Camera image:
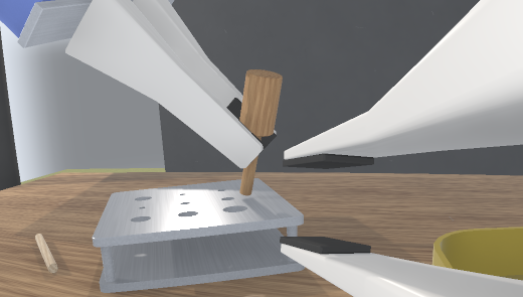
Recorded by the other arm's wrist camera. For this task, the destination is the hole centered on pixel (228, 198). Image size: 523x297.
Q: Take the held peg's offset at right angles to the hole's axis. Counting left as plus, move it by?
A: 10.1 mm
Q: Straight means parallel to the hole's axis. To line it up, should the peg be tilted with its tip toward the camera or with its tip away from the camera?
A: Tilt it 15° with its tip toward the camera.
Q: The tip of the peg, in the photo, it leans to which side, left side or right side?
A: left
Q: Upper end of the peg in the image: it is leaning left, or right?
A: right
